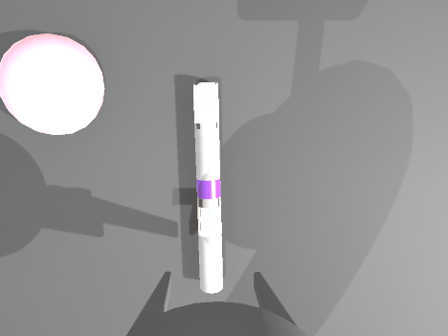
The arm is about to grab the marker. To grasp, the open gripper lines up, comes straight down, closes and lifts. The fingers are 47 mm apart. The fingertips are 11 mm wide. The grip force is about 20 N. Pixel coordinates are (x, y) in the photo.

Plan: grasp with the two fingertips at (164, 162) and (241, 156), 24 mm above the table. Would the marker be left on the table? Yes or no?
Yes
